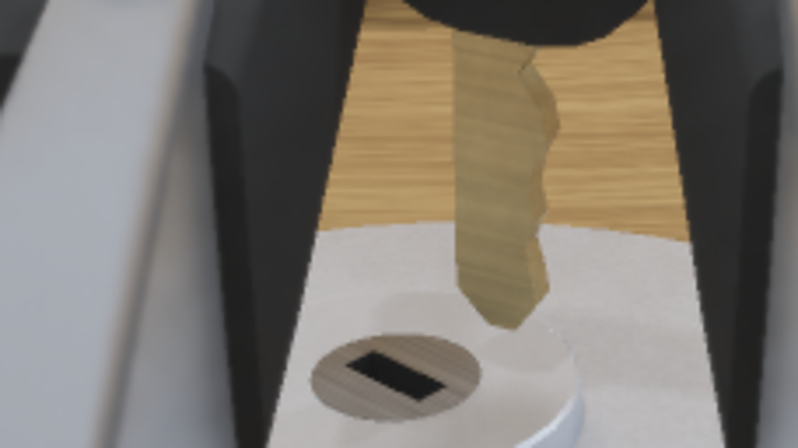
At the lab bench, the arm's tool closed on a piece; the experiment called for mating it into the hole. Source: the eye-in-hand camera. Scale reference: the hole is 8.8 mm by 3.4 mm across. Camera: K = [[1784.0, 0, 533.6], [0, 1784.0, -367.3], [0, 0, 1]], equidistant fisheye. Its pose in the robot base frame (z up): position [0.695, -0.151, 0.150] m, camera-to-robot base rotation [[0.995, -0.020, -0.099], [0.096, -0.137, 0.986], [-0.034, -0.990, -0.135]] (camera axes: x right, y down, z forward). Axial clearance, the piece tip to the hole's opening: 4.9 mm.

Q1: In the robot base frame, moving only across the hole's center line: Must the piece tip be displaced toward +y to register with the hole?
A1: No

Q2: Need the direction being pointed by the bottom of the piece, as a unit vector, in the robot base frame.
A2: [-0.04, 0.08, -1.00]

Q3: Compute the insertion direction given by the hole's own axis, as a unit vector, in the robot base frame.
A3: [0.00, 0.00, -1.00]

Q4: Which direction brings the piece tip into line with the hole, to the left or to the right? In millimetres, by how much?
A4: Left, 9.4 mm

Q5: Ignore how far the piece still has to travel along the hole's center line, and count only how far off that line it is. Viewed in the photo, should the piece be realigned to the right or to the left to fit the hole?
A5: Left

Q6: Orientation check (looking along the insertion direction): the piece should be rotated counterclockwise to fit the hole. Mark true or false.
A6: False

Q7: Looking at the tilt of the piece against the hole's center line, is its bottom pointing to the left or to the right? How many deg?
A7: Left, 2 degrees

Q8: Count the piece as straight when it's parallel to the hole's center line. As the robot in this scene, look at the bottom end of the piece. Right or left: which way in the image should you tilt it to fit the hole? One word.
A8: right

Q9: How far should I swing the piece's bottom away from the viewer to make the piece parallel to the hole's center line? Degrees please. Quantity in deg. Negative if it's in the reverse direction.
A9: -5

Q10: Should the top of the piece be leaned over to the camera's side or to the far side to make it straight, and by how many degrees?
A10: To the far side, 5 degrees.
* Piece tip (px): (508,319)
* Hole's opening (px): (395,376)
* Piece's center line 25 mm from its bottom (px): (507,46)
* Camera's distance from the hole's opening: 15.0 cm
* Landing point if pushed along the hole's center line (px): (510,370)
